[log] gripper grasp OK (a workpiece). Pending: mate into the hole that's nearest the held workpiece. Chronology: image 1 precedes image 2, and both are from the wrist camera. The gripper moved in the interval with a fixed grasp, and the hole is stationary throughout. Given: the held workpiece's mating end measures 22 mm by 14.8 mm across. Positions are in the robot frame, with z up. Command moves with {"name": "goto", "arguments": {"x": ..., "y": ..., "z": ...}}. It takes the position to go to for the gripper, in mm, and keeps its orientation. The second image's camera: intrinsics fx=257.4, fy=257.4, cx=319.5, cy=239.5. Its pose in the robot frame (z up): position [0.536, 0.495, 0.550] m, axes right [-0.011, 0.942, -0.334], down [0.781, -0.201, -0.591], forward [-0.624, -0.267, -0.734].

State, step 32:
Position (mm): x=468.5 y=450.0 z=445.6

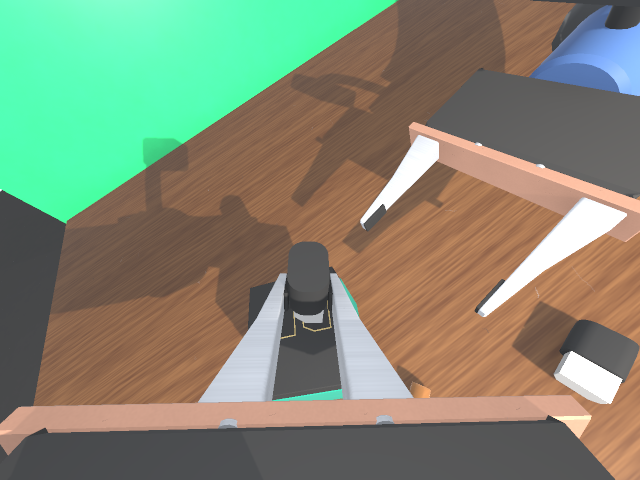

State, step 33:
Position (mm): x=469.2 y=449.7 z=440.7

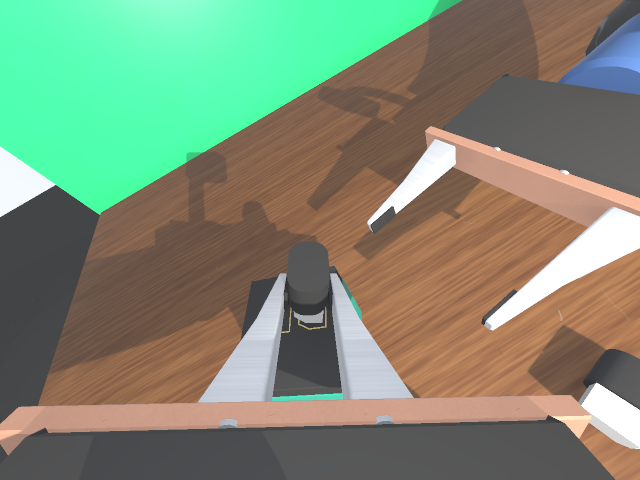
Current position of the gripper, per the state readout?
x=469.2 y=449.7 z=440.7
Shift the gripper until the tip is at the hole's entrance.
{"name": "goto", "arguments": {"x": 469.4, "y": 449.7, "z": 434.4}}
